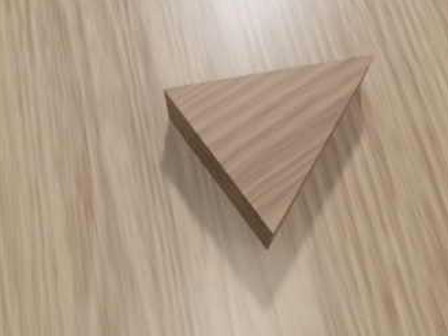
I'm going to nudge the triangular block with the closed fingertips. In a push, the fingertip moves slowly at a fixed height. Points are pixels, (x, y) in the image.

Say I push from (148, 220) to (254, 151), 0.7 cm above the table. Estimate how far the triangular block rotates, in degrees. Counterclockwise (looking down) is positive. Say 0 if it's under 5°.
0
